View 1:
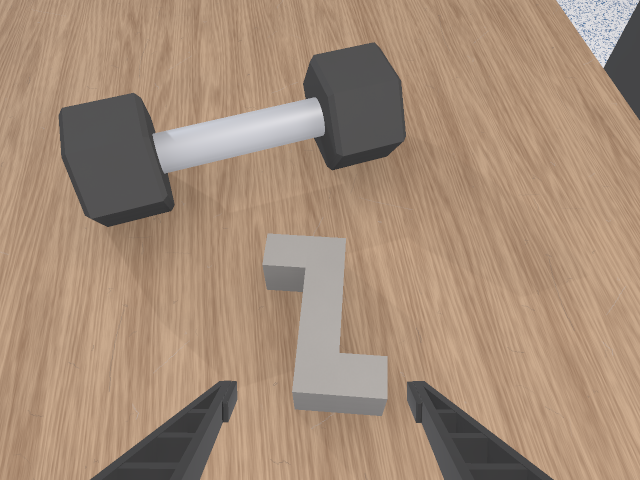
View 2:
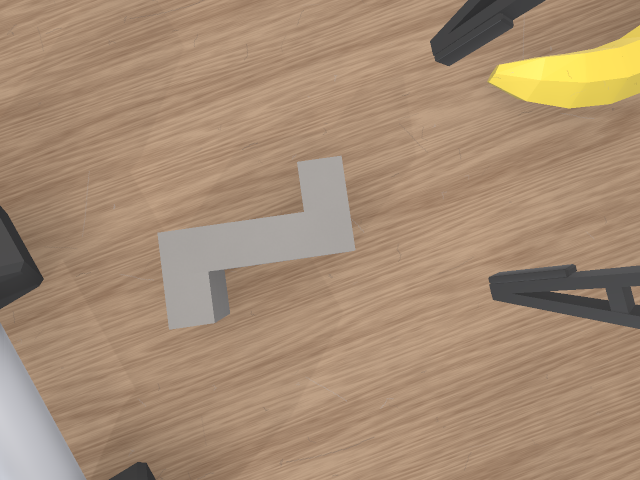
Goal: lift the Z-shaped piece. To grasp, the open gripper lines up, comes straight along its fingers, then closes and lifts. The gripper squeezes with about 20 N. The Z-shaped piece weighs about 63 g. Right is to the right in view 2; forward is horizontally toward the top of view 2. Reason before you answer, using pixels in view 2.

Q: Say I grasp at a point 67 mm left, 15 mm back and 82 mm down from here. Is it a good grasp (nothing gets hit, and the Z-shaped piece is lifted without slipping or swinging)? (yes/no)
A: Open fingertips: (240, 189) and (262, 298)
Their height above the table: 17 mm
Way in: clear.
The fingers overlap it by 15 mm from their tips.
Width at the pads: 20 mm
Once gripped, the pads press on it head-on.
Weight: about 63 g
Center of mass: (261, 242)
The pads can hold that.
Answer: yes
